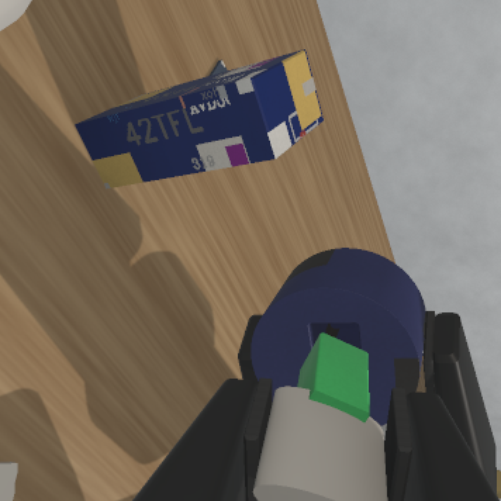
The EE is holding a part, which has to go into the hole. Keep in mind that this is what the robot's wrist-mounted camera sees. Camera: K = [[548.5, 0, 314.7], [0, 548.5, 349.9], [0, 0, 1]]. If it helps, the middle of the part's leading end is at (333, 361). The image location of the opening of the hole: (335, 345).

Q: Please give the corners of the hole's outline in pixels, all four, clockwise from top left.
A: (308, 323), (357, 323), (362, 366), (314, 365)
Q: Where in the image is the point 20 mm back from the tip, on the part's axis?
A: (329, 418)
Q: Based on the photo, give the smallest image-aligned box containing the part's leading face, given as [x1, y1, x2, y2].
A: [300, 332, 367, 388]
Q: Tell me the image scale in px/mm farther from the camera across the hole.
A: 3.6
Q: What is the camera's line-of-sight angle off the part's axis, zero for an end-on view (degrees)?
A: 32.2
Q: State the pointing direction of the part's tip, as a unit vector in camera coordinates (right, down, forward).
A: [0.07, -0.51, 0.85]
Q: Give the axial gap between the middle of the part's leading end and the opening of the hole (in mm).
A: 9.6
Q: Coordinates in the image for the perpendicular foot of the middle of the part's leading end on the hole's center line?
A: (326, 367)
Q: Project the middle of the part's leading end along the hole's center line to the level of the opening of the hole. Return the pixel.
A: (342, 338)
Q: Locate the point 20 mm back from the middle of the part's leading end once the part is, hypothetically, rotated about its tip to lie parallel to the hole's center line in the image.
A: (311, 418)
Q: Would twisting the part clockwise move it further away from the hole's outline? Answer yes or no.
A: Yes
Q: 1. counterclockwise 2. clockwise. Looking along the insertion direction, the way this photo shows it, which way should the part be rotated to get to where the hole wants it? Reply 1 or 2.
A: 1
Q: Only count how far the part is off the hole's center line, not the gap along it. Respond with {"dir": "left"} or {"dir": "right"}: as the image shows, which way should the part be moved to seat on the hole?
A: {"dir": "left"}
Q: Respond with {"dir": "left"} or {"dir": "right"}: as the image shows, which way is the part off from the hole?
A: {"dir": "right"}
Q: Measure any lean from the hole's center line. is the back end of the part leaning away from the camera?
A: no
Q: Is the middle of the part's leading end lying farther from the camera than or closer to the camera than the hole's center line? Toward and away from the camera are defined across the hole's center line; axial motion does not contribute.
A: closer
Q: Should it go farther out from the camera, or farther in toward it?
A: Farther out from the camera, 2.3 mm.
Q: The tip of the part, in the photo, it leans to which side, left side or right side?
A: left
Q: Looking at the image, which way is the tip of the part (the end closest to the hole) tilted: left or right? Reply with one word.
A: left
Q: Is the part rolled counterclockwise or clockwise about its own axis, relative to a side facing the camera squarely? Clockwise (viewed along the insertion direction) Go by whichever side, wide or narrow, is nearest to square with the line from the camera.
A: clockwise
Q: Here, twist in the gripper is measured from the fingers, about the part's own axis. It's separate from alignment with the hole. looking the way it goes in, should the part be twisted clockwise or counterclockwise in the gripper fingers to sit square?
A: counterclockwise
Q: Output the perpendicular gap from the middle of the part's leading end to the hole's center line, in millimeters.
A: 2.4
